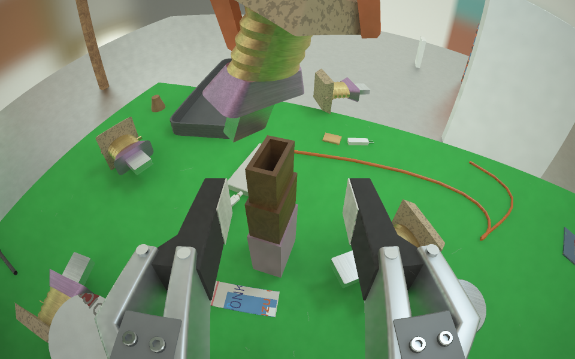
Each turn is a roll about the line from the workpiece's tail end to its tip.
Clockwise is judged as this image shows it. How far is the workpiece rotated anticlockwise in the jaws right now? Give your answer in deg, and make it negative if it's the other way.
-24
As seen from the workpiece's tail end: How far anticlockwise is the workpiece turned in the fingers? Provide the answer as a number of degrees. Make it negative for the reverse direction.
-24
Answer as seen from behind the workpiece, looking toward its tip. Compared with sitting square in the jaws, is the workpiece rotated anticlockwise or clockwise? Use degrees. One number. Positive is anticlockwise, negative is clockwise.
-24
